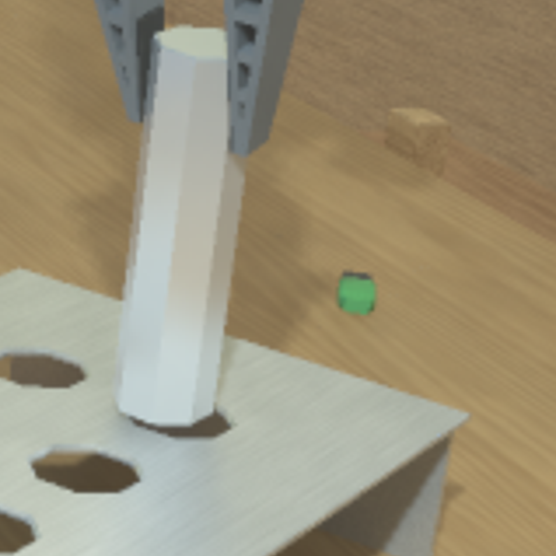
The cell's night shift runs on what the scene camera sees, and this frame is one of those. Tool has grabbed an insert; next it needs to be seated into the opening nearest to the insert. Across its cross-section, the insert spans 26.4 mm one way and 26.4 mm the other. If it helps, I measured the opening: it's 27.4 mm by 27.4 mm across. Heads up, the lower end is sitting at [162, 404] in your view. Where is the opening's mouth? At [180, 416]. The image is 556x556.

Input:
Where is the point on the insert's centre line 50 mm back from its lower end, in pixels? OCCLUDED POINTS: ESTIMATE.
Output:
[183, 237]
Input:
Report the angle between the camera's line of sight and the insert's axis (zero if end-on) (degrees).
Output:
64°
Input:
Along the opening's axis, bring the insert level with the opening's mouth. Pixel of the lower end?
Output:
[161, 413]
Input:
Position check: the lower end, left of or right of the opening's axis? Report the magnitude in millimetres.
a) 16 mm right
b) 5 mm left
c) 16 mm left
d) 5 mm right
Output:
b
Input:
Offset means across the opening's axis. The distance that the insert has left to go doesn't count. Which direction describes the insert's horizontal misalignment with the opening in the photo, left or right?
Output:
Left
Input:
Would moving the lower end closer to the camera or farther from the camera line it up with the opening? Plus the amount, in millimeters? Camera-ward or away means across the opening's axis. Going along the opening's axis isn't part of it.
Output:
Unclear from this view: probably between 8 mm closer and 3 mm farther. A closer look or another angle would help.
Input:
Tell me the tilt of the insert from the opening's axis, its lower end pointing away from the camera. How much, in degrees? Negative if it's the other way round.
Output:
+4
